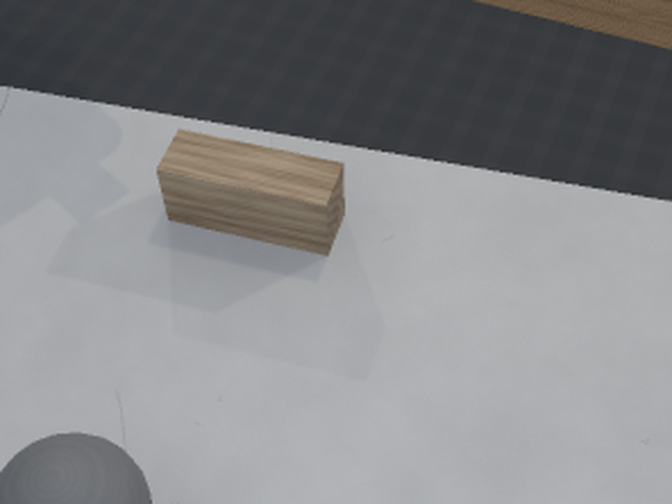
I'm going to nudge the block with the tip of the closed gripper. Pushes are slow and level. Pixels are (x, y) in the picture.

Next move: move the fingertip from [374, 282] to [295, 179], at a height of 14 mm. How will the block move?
It slides, and turns counterclockwise by about 25° (seen from above).
